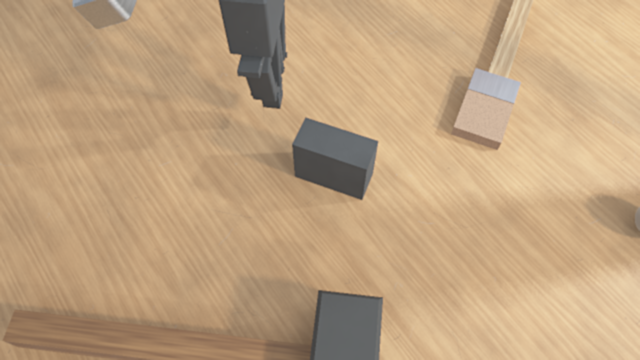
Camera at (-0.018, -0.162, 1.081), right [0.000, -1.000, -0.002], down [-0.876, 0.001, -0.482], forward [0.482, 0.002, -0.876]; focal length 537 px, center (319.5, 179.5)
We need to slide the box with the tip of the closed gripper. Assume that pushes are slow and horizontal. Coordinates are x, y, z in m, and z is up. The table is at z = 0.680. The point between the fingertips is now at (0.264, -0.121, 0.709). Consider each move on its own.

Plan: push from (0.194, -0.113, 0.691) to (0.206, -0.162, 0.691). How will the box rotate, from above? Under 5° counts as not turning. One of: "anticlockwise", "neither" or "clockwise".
clockwise

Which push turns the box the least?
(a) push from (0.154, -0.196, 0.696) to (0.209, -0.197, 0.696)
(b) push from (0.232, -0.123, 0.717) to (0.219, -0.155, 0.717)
(b)
